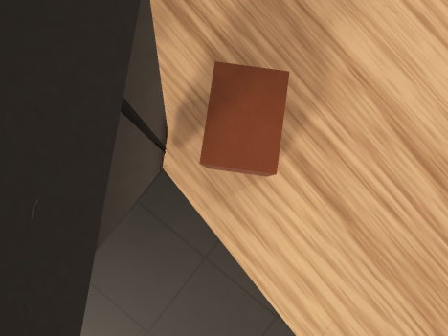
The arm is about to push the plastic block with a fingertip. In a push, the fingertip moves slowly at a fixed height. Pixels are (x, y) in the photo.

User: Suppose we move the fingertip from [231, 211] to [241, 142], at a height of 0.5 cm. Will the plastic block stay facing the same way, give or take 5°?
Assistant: Yes.
